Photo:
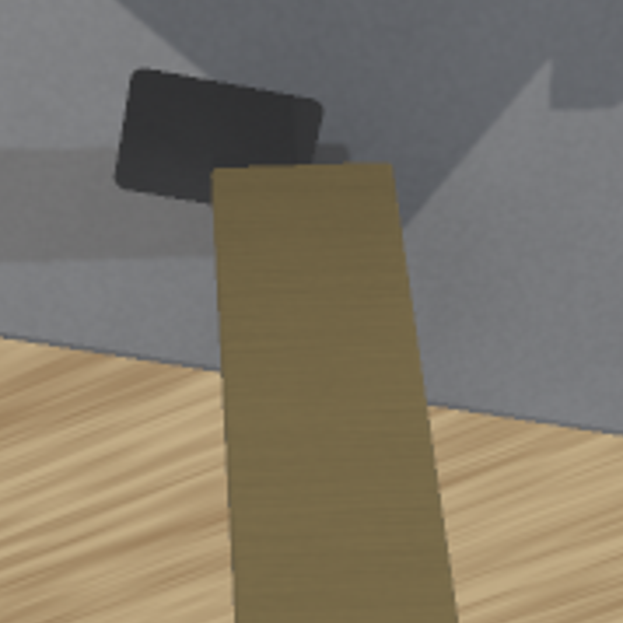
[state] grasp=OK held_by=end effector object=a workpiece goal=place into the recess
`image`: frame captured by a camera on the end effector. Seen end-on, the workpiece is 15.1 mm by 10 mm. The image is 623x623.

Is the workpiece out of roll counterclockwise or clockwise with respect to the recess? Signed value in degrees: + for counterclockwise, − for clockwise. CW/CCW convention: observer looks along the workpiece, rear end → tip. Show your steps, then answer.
Across its tip, its midline runs from (212, 219) to (392, 212)
Matched to the recess, that would run from (214, 201) to (389, 229)
So it's rolled about 13° counterclockwise
So: 13
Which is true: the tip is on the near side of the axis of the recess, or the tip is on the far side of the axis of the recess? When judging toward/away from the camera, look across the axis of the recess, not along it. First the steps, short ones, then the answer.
Tip at (302, 215), recess at (218, 144)
Gap along the axis ≈ 2.2 mm
Pushed straight in, it lands at (301, 202)
Its miss has a component of 62.4 px to the far side
Scale that way ≈ 10.93 px/mm
Offset = 62.4 / 10.93 = 5.7 mm
So: Far side
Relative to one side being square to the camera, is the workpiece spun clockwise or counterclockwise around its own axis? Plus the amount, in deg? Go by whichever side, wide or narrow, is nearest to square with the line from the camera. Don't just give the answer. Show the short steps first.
Across its tip, its midline runs from (212, 219) to (392, 212)
Square to the camera, that would run from (213, 224) to (392, 207)
So it's rolled about 4° clockwise
So: Clockwise, 4 deg
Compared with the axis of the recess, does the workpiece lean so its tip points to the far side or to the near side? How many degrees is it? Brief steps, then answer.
If it were straight, the workpiece would be seen about 29° from end-on
It's seen about 34° from end-on
Its rear end leans 34 - 29 = 5° to the far side, so its tip points to the near side
So: Near side, 5 deg
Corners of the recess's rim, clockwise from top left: (132, 65), (326, 101), (299, 220), (112, 187)
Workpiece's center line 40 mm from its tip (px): (334, 535)
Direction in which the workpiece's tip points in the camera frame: [-0.08, -0.75, 0.65]
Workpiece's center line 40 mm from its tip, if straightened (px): (328, 495)
